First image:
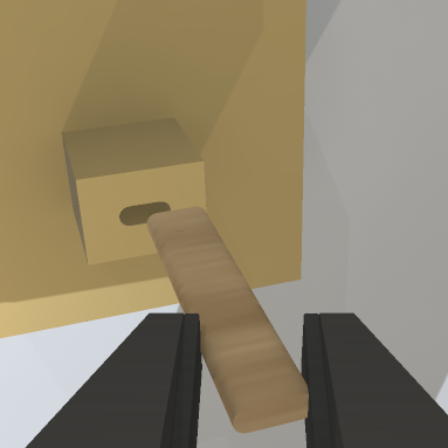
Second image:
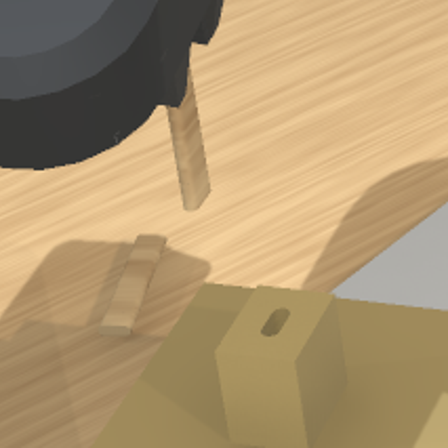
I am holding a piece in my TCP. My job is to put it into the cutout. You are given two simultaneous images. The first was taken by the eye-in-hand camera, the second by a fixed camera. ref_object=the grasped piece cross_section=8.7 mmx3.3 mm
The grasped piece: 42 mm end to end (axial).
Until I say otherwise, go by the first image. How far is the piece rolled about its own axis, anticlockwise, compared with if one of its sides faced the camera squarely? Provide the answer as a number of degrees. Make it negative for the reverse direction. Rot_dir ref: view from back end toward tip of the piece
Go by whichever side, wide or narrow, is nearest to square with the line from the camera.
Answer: -20

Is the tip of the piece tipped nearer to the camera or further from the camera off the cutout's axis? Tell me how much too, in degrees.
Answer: 0 degrees

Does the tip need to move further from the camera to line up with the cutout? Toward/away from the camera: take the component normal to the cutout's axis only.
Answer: Yes

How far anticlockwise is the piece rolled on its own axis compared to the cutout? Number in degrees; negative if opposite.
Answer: 0
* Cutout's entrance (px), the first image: (145, 213)
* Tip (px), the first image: (176, 219)
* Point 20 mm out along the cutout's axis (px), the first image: (170, 269)
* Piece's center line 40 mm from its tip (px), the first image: (269, 402)
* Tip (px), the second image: (197, 199)
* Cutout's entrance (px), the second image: (275, 322)
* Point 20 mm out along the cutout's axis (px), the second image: (262, 239)
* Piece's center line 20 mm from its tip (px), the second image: (182, 112)
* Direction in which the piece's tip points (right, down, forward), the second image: [0.11, 0.91, 0.40]
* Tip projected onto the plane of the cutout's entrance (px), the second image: (217, 314)
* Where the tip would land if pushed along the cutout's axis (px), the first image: (139, 146)
